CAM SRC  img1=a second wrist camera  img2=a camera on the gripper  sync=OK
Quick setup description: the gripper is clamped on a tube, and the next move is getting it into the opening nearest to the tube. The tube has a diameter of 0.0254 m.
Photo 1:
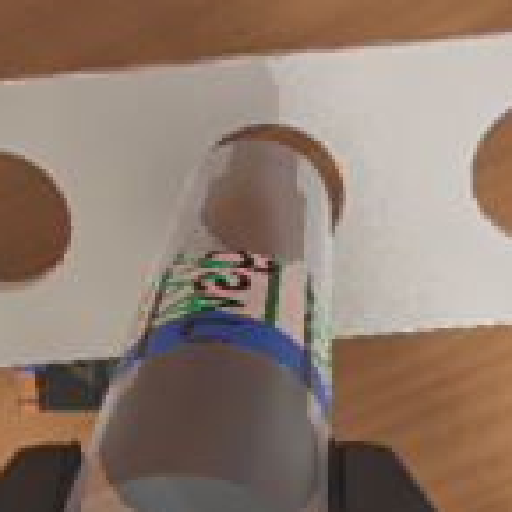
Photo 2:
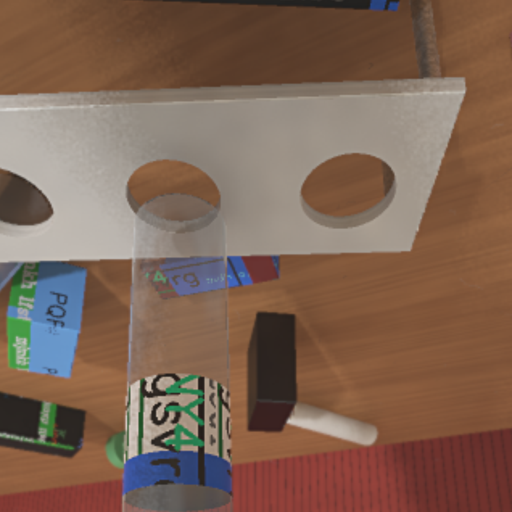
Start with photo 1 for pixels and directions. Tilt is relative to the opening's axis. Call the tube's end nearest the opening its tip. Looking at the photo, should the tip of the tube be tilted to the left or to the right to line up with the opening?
To the left.
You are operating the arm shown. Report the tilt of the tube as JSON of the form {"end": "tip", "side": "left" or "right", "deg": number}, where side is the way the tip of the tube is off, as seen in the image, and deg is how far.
{"end": "tip", "side": "right", "deg": 2}
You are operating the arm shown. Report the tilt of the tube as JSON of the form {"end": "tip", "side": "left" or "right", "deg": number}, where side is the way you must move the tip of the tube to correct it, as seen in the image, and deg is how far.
{"end": "tip", "side": "left", "deg": 2}
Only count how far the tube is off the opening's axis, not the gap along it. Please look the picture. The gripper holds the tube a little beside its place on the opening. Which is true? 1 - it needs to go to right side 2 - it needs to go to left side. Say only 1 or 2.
1
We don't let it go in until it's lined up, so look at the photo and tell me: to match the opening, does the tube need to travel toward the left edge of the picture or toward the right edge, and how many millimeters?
Toward the right edge, 2.2 mm
